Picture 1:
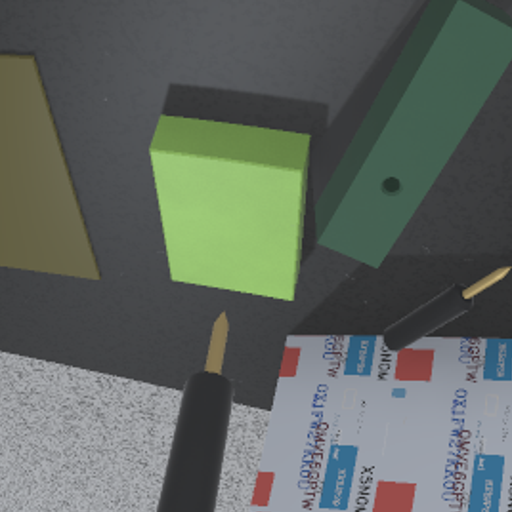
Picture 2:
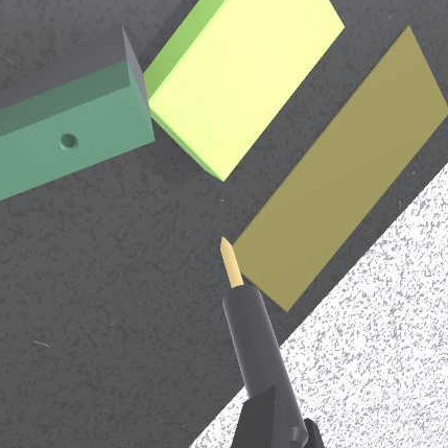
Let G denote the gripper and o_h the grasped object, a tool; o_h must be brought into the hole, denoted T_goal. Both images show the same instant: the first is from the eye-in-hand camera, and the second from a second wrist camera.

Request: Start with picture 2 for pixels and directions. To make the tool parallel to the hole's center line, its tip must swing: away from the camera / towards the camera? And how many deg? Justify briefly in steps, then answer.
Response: If it were straight, the tool would be seen about 36° from end-on
It's seen about 39° from end-on
Its rear end leans 39 - 36 = 3° away from the camera, so its tip points towards the camera
=> Away, 3°
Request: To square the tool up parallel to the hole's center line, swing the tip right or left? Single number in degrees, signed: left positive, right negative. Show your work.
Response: Tip at x=222, y=237
50 mm back along its center line: x=261, y=363
If it were straight, that would be at x=255, y=357
The difference has a component of 5.8 px right
At about 4.13 px/mm, that's 5.8 / 4.13 = 1.4 mm
Its rear end leans asin(1.4 / 50) = 2° that way, so its tip points left
=> -2
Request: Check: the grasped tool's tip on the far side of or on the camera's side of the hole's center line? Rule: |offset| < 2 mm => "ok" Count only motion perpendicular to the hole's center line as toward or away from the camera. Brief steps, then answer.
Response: Picture 2: tip at x=222, y=237, hole at x=68, y=142
Picture 1: tip at x=223, y=312, hole at x=392, y=186
Let g be the gap along the axis, d the offset away from picture 2's camera, and s the offset to the right in picture 2
s ≈ 40.7 mm
In picture 2 it looks 22.2 mm out along the axis: 0.45 g + 0.87 d - 0.19 s = 22.2
In picture 1 it looks 20.3 mm out along the axis: 0.49 g - 0.73 d + 0.48 s = 20.3
Solving: g = 29.8 mm, d = 19.0 mm
=> Far side
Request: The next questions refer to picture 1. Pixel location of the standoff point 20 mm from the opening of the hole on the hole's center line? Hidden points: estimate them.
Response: x=401, y=228
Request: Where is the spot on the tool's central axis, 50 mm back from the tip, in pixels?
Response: x=193, y=471
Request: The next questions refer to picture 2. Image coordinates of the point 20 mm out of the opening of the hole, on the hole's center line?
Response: x=67, y=177
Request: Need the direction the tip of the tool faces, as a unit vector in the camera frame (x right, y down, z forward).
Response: [-0.21, -0.73, 0.65]
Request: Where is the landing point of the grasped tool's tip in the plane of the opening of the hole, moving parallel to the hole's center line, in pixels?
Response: x=208, y=184
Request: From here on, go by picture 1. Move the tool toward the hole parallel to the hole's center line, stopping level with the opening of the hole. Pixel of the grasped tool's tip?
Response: x=229, y=244
